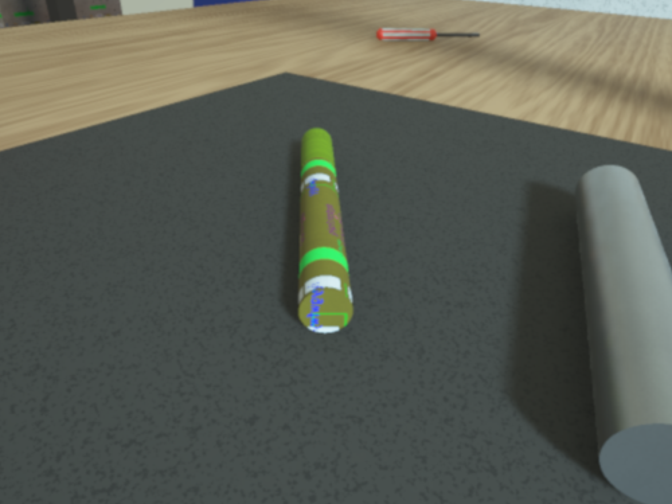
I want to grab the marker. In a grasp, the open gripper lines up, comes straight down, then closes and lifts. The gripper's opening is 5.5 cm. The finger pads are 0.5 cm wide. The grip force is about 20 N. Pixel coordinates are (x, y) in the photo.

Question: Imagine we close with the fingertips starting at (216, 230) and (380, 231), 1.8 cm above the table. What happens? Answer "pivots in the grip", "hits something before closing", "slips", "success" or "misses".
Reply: misses
